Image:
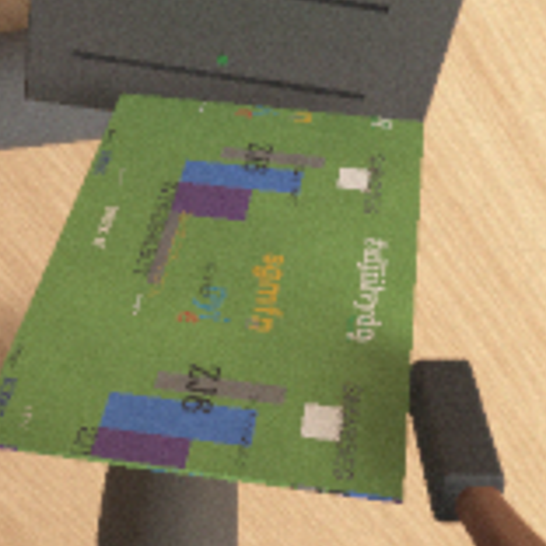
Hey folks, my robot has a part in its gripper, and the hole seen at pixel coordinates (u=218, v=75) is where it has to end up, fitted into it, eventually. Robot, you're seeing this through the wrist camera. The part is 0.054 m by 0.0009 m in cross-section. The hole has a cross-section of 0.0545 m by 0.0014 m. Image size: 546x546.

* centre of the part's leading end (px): [270, 109]
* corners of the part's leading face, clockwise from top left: [129, 93], [416, 120], [415, 125], [129, 97]
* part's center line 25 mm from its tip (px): [250, 189]
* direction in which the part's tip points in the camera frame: [0.17, -0.63, 0.76]
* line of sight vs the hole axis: 31 degrees
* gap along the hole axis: 9.9 mm
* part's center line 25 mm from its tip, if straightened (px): [270, 194]
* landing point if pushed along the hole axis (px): [270, 79]
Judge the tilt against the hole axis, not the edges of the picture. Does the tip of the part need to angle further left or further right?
Further left
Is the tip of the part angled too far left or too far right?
Too far right
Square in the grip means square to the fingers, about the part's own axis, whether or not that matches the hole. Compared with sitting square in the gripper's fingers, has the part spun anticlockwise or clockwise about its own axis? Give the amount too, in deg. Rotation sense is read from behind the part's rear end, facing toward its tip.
0 degrees
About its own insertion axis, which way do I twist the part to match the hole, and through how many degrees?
Clockwise, through 8 degrees.
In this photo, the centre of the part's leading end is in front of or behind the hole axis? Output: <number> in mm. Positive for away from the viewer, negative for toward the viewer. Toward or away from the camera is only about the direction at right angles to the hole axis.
0.5
